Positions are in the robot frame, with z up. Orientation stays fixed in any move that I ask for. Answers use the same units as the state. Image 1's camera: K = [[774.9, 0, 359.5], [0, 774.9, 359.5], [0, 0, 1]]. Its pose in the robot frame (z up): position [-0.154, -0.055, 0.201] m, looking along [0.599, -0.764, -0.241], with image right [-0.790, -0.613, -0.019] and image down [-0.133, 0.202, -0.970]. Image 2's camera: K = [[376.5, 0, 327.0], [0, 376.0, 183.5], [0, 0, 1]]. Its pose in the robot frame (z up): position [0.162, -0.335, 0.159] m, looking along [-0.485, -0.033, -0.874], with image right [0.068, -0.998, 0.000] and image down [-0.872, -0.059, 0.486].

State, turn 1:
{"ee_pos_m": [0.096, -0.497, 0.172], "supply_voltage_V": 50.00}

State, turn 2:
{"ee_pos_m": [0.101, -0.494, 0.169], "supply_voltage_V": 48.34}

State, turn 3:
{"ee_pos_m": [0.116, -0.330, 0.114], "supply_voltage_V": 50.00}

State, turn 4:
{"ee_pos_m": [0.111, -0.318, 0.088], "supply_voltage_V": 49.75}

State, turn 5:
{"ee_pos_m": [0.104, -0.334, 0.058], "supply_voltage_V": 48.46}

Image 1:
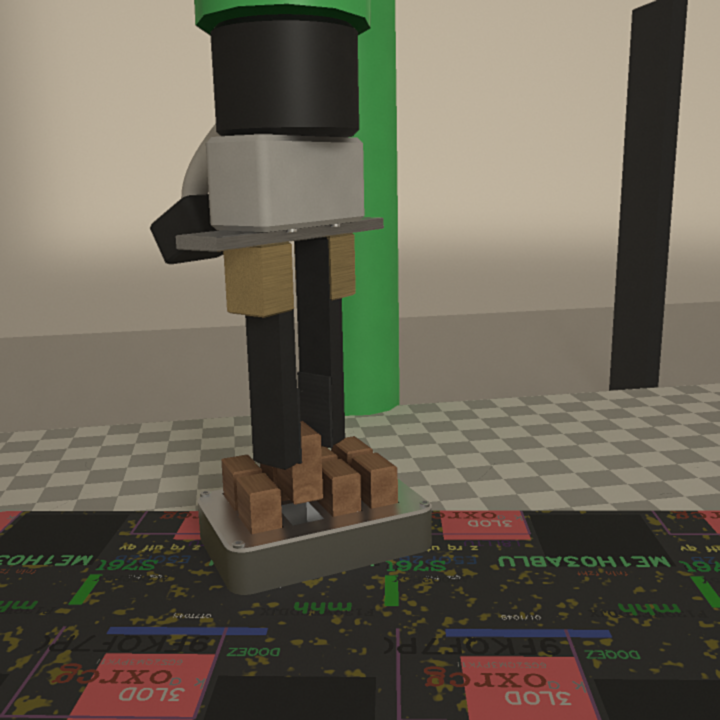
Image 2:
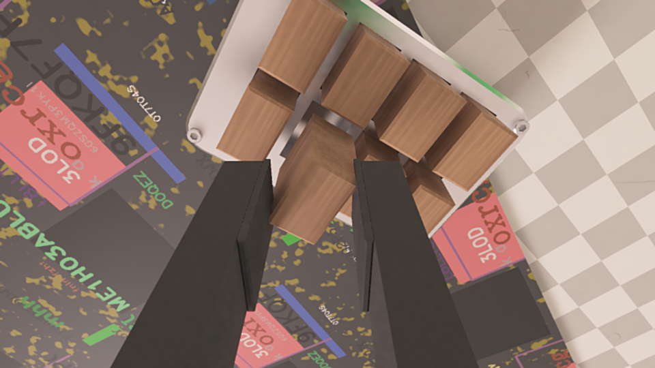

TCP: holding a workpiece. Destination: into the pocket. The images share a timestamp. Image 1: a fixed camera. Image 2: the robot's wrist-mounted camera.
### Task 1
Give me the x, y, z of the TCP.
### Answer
[0.104, -0.334, 0.058]
